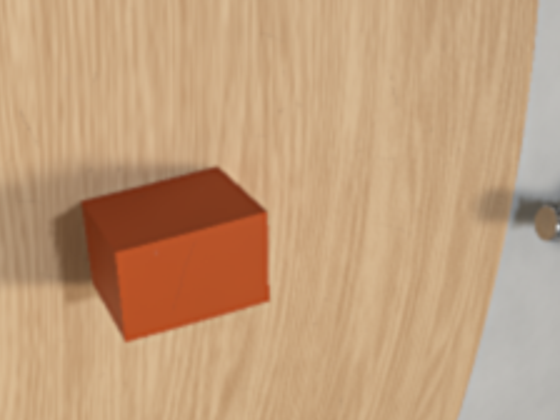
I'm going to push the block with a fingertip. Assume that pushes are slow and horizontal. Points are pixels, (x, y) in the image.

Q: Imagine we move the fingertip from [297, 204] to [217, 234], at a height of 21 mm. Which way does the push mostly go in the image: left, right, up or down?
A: left

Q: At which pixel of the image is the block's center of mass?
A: [175, 250]

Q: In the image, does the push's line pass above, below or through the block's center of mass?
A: Through it

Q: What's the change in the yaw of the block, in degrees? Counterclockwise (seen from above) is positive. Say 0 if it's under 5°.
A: 0
